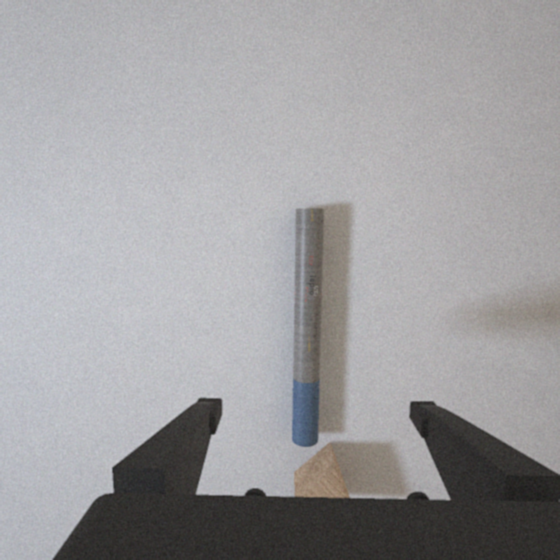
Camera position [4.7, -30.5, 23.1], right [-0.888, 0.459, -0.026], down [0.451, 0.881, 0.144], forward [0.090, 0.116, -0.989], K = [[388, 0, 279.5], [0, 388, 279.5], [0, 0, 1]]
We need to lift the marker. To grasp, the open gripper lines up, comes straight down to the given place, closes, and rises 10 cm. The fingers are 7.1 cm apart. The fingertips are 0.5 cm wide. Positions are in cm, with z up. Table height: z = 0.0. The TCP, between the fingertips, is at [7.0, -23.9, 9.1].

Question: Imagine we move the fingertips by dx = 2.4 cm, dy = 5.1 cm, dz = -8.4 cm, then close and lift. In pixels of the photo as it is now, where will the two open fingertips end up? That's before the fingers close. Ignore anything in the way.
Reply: [251, 429] and [366, 431]

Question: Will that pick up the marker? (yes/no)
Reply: yes

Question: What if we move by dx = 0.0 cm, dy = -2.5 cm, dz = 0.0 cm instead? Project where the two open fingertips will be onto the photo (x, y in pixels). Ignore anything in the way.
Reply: [190, 349] and [380, 352]

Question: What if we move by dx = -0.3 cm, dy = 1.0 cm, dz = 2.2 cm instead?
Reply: [233, 460] and [450, 464]

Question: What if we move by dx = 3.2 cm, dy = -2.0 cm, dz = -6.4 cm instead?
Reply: [174, 346] and [304, 348]
